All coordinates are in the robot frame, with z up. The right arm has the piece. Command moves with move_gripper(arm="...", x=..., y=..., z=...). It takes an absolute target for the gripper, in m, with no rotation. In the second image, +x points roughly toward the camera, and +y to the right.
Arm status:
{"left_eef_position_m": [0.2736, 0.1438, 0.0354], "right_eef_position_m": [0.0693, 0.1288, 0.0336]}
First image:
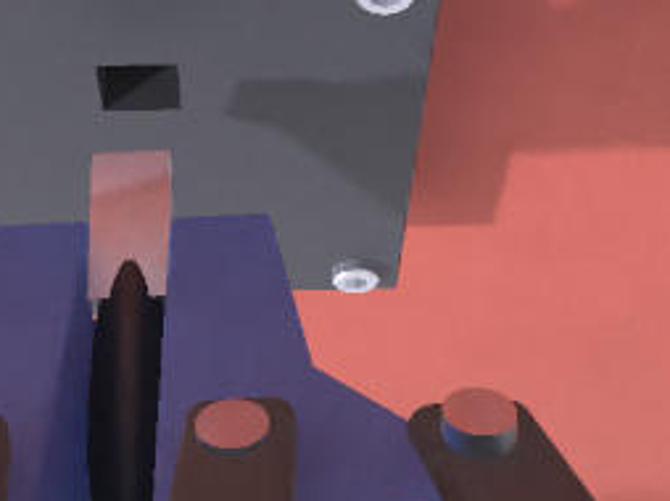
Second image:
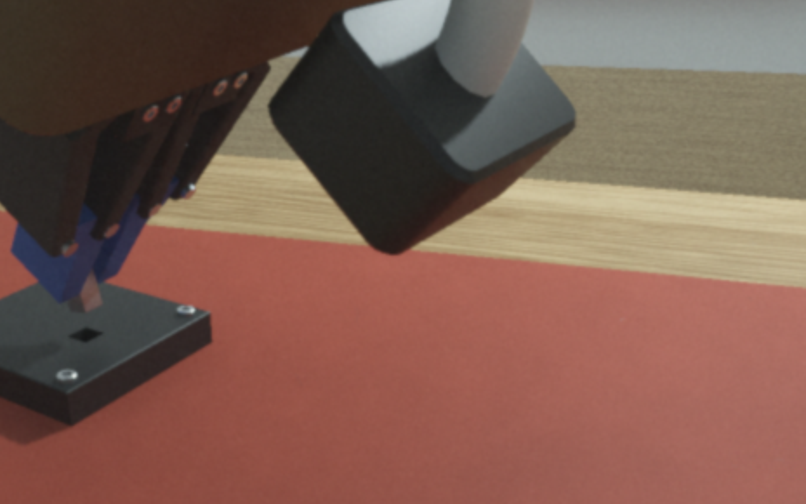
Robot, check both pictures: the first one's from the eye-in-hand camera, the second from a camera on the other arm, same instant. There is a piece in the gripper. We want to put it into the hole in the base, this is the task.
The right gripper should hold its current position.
move_gripper(arm="right", x=0.0693, y=0.1288, z=0.0336)
